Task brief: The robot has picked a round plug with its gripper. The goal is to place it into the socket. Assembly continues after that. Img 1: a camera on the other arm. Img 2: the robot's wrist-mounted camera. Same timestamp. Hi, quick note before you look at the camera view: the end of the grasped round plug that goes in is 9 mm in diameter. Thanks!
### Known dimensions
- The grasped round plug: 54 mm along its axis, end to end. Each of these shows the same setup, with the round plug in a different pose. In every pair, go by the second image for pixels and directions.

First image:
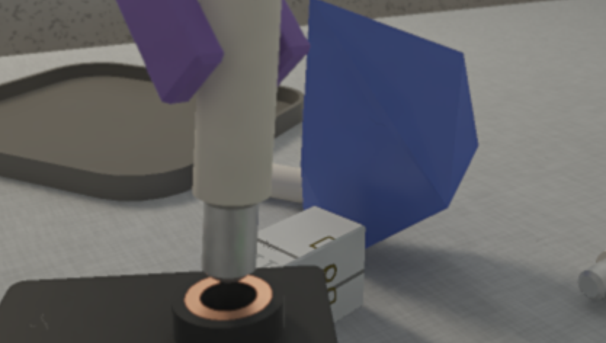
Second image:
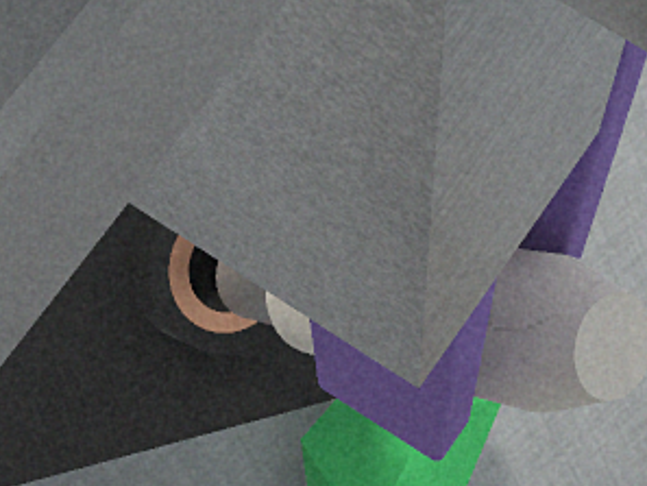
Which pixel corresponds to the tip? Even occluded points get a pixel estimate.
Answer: [247, 274]

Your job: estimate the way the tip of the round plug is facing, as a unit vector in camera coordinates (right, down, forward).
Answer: [-0.58, -0.19, 0.79]

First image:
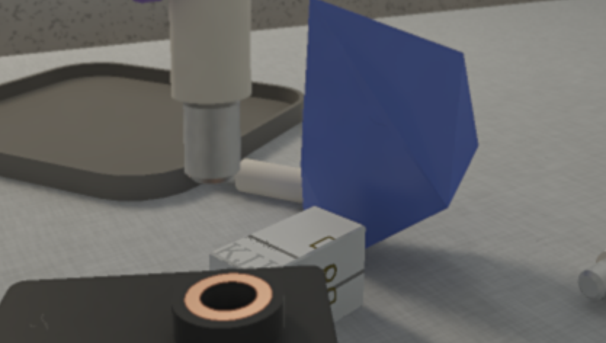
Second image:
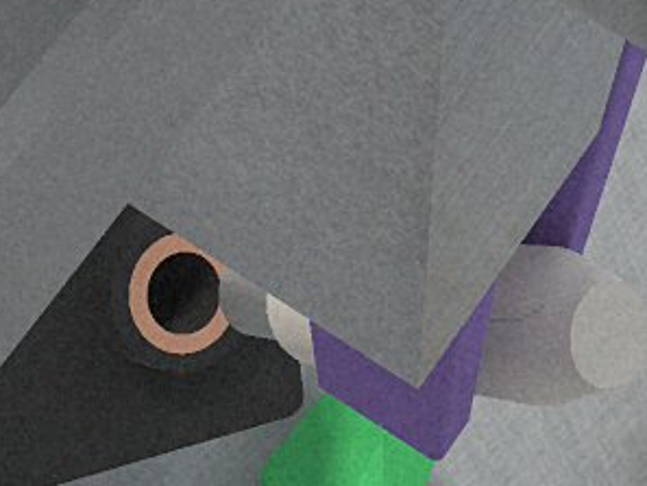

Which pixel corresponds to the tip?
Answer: [250, 291]

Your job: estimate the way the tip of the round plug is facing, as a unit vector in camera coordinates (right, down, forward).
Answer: [-0.57, -0.14, 0.81]

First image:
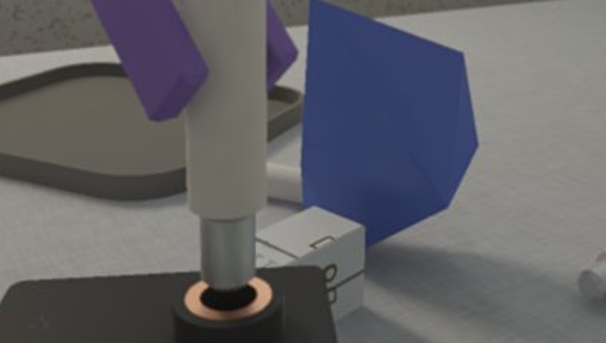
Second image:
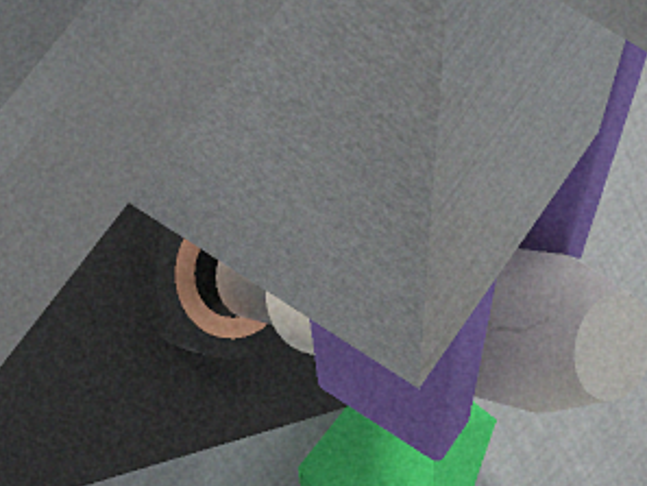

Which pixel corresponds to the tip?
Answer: [247, 274]

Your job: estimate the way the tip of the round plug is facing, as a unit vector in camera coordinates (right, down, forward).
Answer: [-0.58, -0.19, 0.79]

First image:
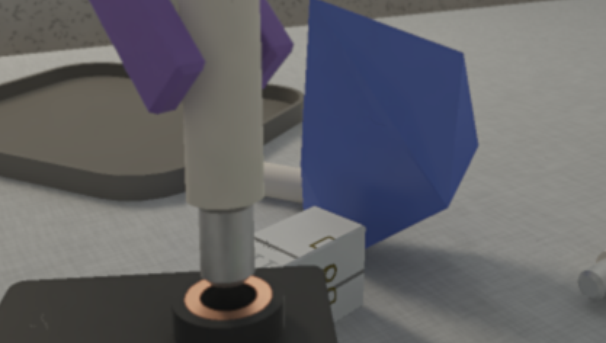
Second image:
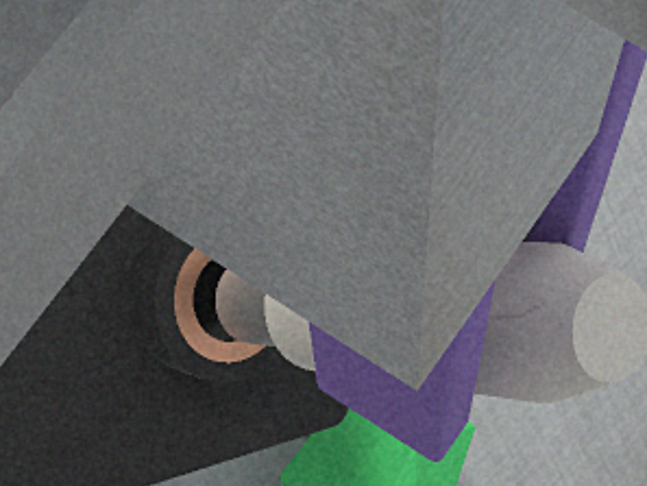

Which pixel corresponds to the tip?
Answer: [247, 299]

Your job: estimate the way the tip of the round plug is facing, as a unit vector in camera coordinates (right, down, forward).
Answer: [-0.58, -0.12, 0.81]

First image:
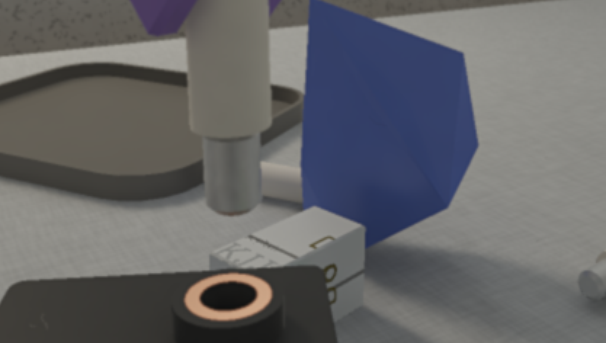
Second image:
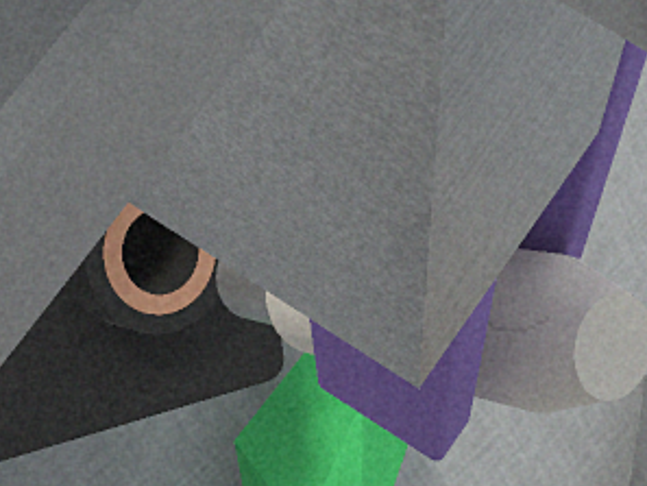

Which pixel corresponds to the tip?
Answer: [247, 274]

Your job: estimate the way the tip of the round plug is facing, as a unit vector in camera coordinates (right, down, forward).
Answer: [-0.58, -0.19, 0.79]
